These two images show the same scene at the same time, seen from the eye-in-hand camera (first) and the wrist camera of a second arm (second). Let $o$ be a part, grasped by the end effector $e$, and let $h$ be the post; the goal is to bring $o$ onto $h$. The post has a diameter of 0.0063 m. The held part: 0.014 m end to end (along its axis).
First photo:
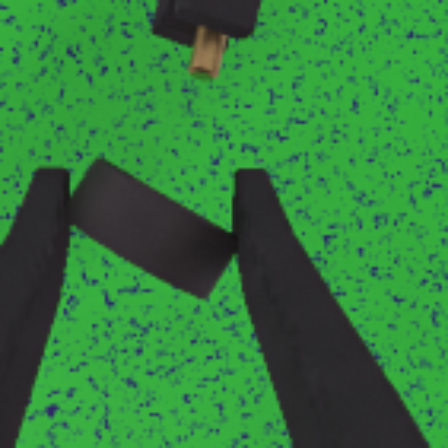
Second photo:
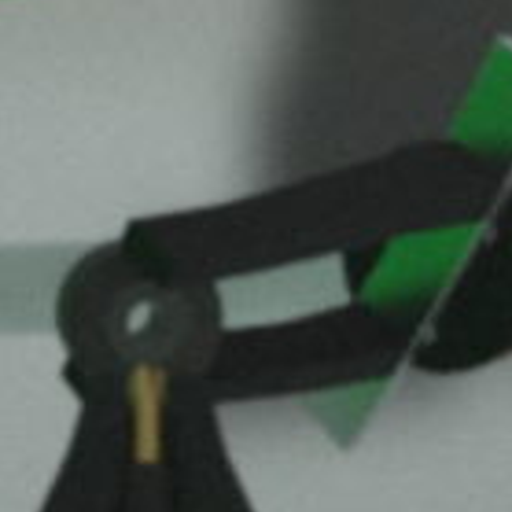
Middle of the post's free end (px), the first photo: (201, 76)
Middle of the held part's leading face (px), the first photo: (170, 198)
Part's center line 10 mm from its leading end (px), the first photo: (142, 241)
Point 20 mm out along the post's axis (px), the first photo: (180, 170)
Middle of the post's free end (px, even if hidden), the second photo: (147, 379)
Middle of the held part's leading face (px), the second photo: (148, 322)
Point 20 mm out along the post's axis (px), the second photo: (148, 331)
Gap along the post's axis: 25.9 mm
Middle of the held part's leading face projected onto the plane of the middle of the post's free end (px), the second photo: (148, 382)
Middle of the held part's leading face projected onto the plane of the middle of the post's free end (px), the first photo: (198, 75)
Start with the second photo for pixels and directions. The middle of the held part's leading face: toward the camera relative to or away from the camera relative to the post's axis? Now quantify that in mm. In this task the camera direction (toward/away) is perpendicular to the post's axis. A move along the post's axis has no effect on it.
0.7 mm away
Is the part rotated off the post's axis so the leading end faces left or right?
Right
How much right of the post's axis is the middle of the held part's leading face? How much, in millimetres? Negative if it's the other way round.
0.1
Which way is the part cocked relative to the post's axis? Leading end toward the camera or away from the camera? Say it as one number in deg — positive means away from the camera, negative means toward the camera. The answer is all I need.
-15
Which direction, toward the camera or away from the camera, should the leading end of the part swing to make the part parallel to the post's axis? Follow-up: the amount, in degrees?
15 deg away
